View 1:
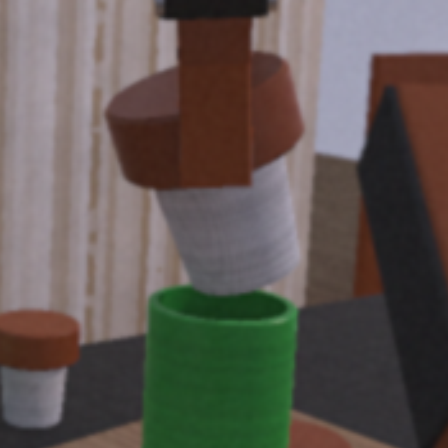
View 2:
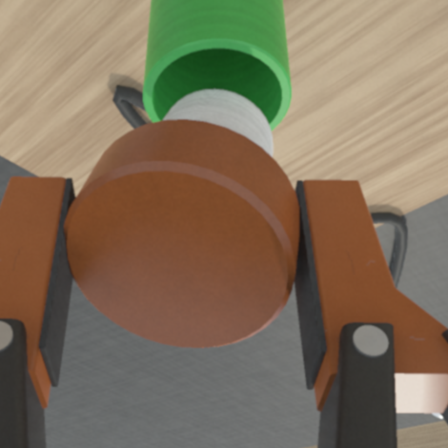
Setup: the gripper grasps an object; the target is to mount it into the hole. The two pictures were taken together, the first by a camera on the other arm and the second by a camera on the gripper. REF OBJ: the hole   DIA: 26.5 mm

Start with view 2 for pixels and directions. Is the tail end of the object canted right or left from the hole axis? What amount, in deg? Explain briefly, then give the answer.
Tip at (216, 141)
30 mm back along its center line: (187, 227)
If it were straight, that would be at (217, 267)
The difference has a component of 28.3 px left
At about 5.84 px/mm, that's 28.3 / 5.84 = 4.8 mm
Its tail end leans asin(4.8 / 30) = 9° that way, so its tip points right
Answer: 9 degrees left
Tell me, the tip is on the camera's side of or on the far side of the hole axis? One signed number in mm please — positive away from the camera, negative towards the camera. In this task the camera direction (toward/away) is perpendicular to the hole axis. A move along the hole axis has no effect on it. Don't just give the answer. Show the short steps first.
View 2: tip at (216, 141), hole at (216, 100)
View 1: tip at (244, 267), hole at (222, 302)
Let g be the gap along the axis, d the offset away from view 2's camera, and s the offset to the right in view 2
s ≈ -0.1 mm
In view 2 it looks 8.2 mm out along the axis: 0.69 g + 0.73 d = 8.2
In view 1 it looks 4.1 mm across the axis (right is positive): 0.99 d - 0.1 s = 4.1
Solving: g = 7.5 mm, d = 4.1 mm
Answer: 4.1
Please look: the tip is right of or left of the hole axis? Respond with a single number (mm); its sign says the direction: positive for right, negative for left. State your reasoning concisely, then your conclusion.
Tip at (216, 141), hole at (216, 100)
Gap along the axis ≈ 7.6 mm
Pushed straight in, it lands at (216, 114)
Its miss has a component of 0.4 px left
Scale that way ≈ 4.85 px/mm
Offset = 0.4 / 4.85 = 0.1 mm
Answer: -0.1
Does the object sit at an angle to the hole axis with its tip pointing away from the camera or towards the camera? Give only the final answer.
Away
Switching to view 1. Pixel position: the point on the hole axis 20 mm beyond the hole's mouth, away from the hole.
(227, 207)
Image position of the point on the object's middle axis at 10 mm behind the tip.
(232, 224)
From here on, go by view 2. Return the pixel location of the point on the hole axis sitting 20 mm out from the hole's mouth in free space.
(217, 175)
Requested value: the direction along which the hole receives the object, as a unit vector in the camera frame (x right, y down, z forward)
[0.03, -0.82, 0.58]
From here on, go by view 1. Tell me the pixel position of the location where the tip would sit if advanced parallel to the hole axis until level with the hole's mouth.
(242, 303)
